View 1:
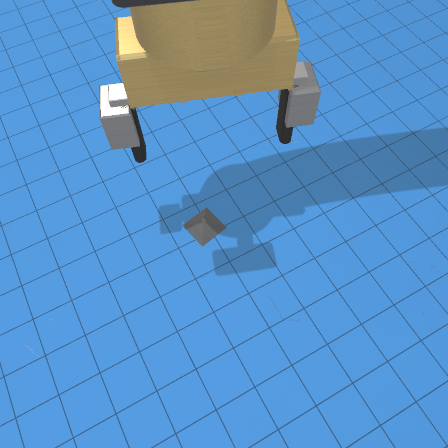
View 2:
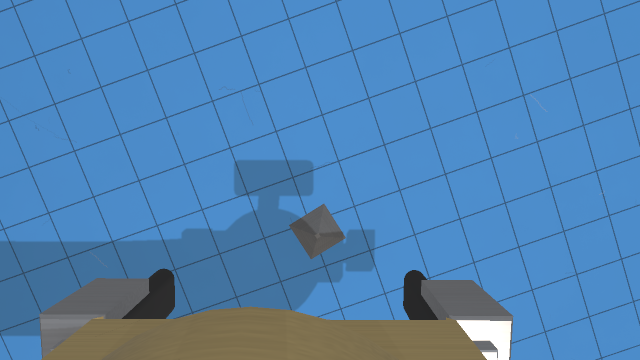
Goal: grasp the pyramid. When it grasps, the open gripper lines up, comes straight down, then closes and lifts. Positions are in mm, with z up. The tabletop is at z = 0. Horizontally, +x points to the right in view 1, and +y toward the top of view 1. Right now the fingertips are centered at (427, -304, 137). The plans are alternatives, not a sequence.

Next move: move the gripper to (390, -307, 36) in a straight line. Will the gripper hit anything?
No.

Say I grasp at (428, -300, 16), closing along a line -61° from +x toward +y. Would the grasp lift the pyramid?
No

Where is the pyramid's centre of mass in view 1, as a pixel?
(204, 224)
